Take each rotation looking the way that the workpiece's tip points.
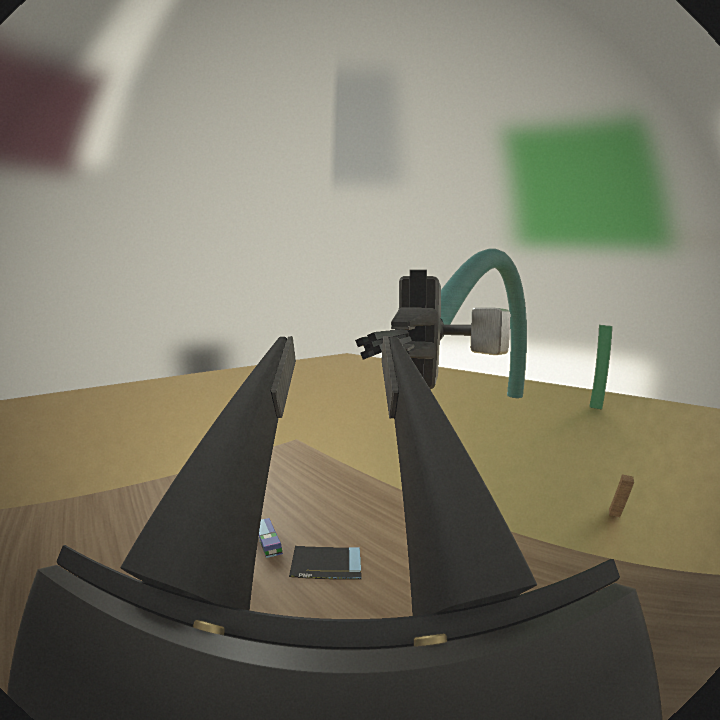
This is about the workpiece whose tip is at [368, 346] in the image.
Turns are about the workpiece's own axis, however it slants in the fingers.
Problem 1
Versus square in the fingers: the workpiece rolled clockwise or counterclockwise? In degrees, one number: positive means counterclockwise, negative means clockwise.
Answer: -24
